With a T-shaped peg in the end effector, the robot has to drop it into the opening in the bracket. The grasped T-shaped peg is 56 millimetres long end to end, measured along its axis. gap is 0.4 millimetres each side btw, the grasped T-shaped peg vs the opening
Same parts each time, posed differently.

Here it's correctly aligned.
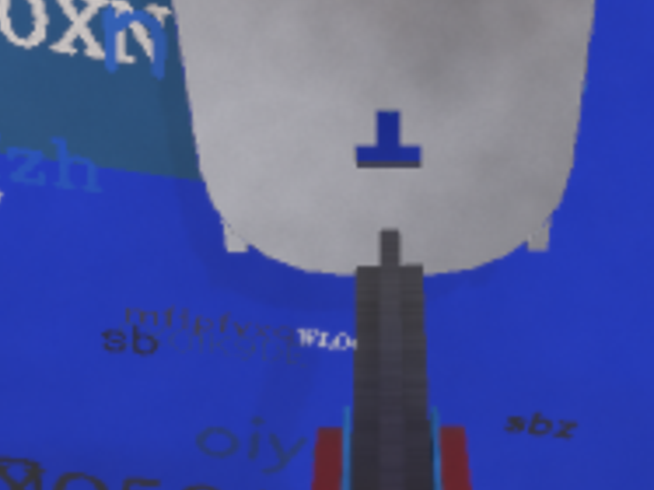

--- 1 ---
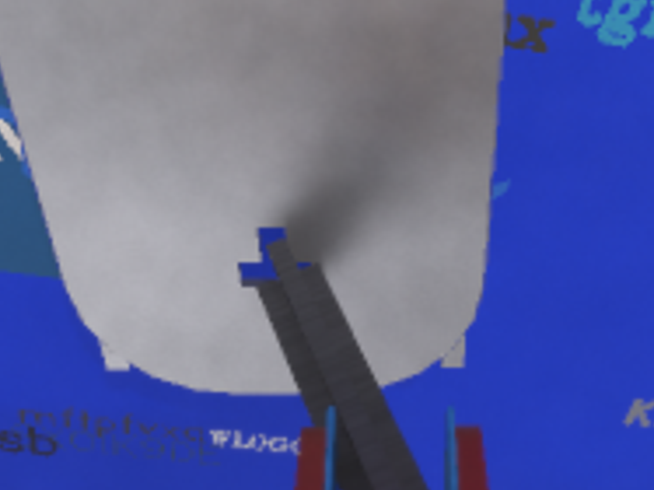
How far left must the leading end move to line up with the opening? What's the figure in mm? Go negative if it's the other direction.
+1.3
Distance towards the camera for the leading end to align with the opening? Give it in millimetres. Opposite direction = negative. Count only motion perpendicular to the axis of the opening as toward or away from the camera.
-0.2

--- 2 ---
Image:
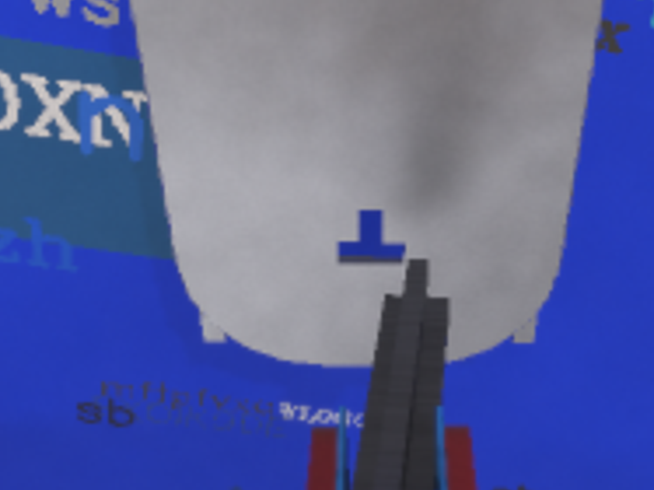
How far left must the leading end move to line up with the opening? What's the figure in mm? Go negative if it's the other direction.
+5.9
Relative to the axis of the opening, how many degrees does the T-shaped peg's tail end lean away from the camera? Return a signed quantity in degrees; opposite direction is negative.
-9
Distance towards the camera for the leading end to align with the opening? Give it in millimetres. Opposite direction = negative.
-1.4

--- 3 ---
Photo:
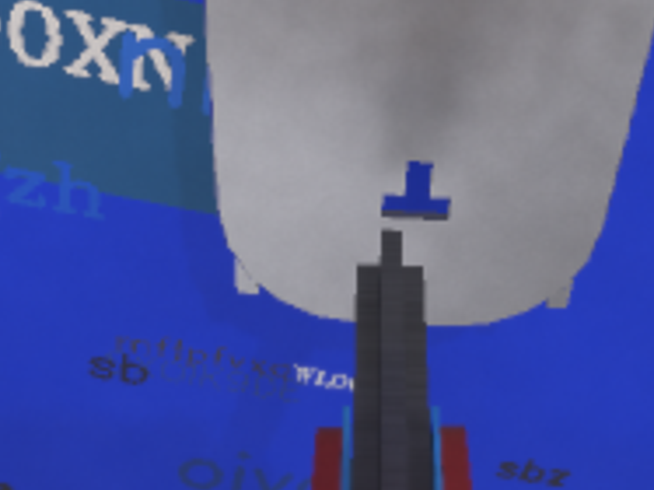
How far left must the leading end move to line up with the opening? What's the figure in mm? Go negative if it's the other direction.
-3.6
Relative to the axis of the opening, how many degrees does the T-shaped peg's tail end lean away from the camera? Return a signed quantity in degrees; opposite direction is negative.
0
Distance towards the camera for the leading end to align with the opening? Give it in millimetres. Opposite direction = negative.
-1.5

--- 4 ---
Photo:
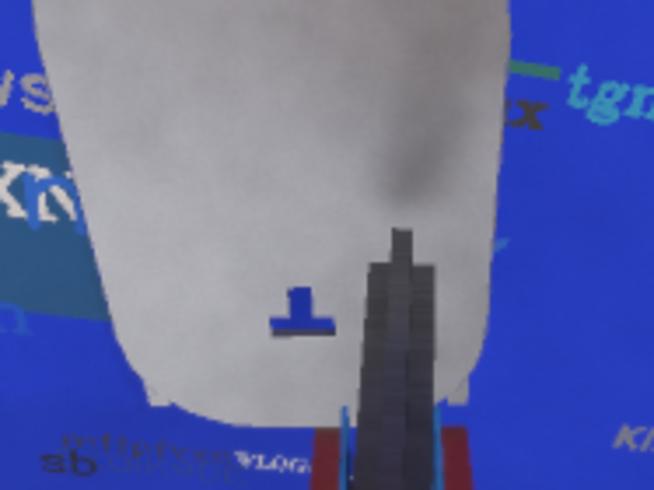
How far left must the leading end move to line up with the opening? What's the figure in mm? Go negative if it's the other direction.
+12.7
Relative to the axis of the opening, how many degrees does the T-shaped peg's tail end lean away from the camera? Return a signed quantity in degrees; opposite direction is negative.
0
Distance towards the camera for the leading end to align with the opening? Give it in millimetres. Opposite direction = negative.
-17.8
